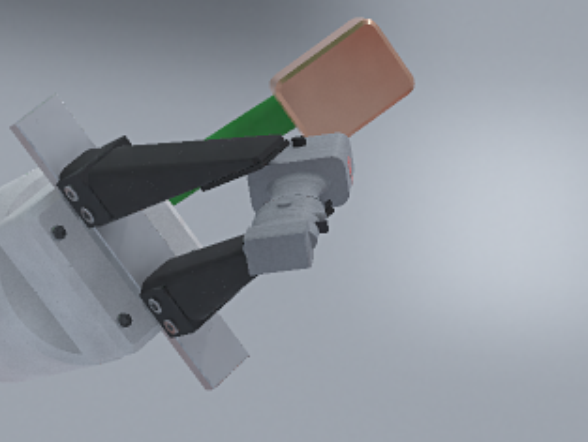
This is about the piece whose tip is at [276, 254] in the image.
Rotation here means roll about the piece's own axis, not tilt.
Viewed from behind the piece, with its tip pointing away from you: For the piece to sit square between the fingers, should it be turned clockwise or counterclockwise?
clockwise
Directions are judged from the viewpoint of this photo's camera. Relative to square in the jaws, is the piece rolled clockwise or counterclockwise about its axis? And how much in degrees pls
26° clockwise
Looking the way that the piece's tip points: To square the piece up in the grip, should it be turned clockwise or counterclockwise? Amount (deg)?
26° clockwise
